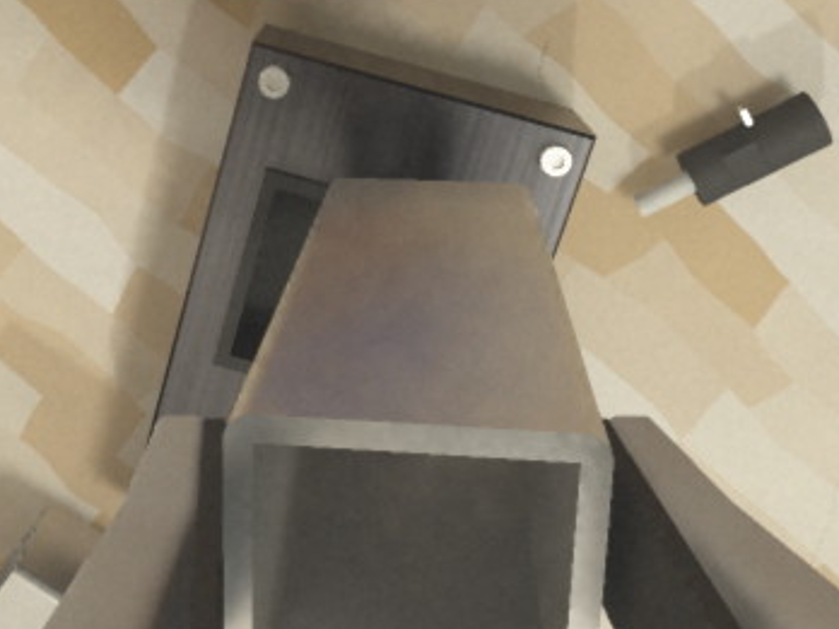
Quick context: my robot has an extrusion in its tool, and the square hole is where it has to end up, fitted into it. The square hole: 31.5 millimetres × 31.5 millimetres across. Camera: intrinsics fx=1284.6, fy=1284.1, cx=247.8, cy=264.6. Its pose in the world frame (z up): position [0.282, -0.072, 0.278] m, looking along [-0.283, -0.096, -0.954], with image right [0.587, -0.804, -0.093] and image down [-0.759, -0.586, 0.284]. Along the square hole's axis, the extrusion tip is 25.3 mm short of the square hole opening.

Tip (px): [425, 278]
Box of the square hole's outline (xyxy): [229, 188, 455, 403]
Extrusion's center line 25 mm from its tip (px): [423, 329]
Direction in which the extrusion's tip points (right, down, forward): [0.15, -0.26, 0.95]
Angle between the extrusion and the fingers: 9°
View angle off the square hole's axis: 18°
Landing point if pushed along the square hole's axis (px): [420, 234]
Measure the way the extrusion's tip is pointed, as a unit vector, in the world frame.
[0.01, -0.06, -1.00]
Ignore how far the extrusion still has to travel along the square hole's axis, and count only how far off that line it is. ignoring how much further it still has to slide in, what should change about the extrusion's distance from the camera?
make it farther
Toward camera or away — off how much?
11 mm toward the camera.
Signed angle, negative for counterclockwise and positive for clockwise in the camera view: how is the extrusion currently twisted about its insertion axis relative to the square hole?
-15°
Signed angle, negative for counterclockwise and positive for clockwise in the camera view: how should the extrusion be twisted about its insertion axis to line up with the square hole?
15°
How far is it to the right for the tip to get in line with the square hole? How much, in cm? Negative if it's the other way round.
-1.4
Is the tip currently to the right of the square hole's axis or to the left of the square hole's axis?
Right
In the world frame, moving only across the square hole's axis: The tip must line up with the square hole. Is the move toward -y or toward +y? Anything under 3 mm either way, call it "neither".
+y
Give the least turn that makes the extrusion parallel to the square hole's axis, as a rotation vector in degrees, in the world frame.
[3, 1, 0]
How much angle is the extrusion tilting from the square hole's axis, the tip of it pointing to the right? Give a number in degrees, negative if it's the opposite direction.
3
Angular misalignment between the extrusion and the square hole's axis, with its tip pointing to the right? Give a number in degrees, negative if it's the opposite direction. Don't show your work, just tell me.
3
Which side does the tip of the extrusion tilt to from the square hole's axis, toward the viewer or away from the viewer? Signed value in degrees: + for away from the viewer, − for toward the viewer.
2
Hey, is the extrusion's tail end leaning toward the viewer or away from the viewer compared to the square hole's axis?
Toward
